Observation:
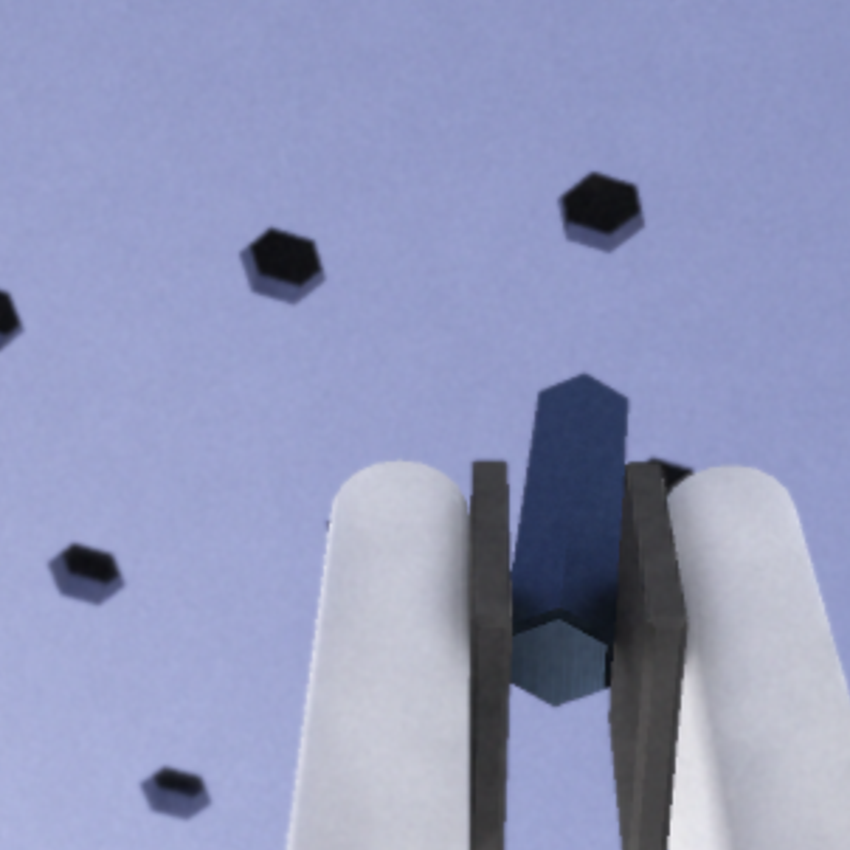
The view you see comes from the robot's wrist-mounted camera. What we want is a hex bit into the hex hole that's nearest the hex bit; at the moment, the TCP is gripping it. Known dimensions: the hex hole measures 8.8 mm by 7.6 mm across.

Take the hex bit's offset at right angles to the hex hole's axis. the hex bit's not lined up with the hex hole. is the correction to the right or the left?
to the right
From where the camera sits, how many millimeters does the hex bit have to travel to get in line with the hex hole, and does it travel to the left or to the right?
1.3 mm, to the right
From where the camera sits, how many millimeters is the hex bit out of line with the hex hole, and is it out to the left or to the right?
1.3 mm, to the left
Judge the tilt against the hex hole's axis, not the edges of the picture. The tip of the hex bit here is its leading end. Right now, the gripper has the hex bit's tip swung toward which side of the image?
Right
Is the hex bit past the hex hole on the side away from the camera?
Yes
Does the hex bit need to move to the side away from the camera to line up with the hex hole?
No
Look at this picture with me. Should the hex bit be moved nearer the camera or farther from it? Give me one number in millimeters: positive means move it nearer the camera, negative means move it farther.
+3.6 mm
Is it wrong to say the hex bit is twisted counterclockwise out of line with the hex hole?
Yes
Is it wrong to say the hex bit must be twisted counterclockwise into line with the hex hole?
No
